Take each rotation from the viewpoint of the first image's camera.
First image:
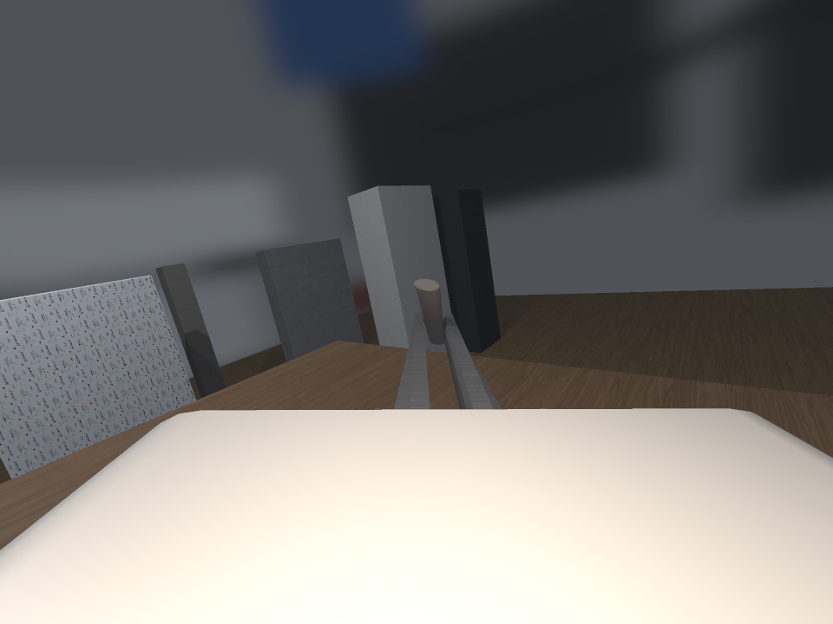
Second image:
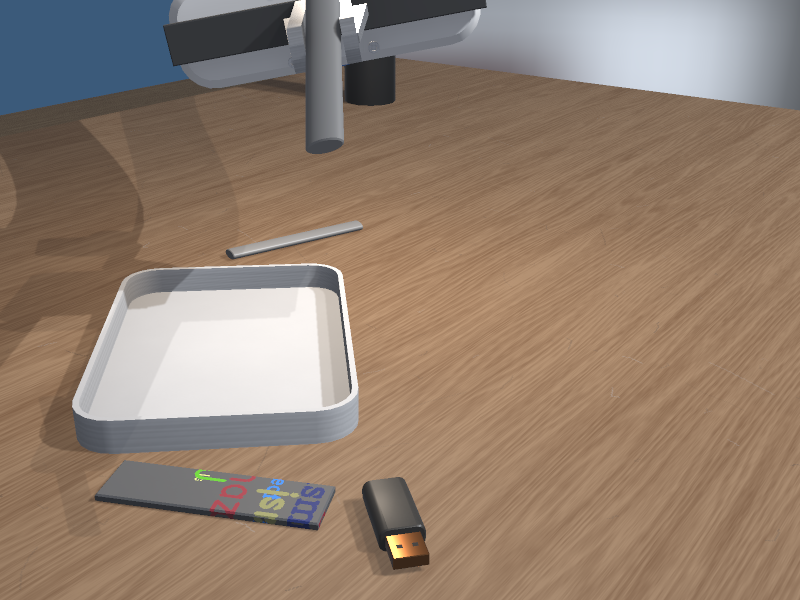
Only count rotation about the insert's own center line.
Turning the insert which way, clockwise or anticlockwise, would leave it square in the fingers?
anticlockwise
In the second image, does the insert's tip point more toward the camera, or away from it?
toward
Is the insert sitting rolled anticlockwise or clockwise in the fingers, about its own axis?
clockwise
